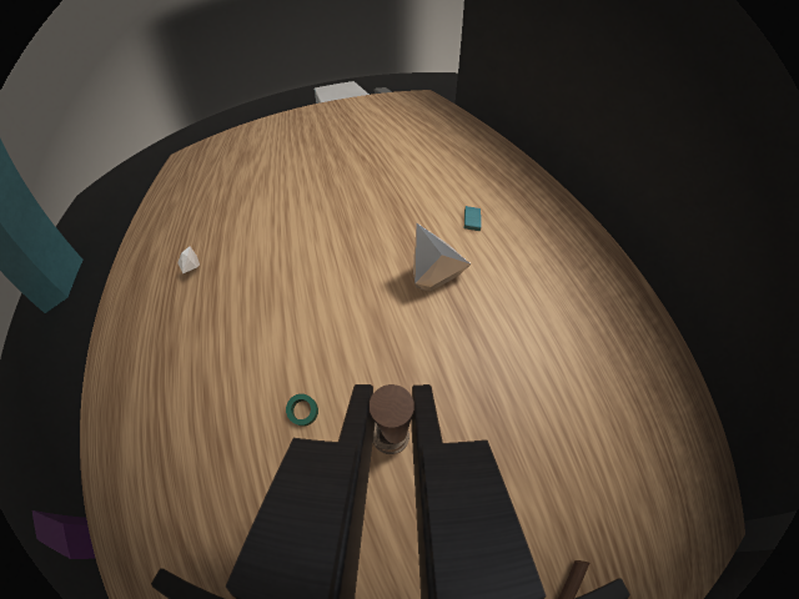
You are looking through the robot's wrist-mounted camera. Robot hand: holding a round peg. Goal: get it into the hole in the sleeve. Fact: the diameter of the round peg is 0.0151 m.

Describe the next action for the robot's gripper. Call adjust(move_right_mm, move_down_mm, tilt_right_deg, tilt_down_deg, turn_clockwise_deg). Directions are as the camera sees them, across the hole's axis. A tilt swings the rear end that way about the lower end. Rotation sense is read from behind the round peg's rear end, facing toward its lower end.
adjust(-4.1, -0.7, 0, 0, 0)
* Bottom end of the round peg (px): x=395, y=431
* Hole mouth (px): x=389, y=431
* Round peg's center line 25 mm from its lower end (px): x=394, y=427
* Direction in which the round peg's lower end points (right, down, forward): [0.00, 0.55, 0.84]
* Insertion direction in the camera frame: [0.00, 0.55, 0.84]
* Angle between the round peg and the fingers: 46°
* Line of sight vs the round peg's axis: 6°
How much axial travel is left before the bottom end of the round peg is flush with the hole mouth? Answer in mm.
Unclear from nearly end-on: probably 4 to 24 mm. A look from the side would help.
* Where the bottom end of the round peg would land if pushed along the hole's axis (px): x=395, y=432
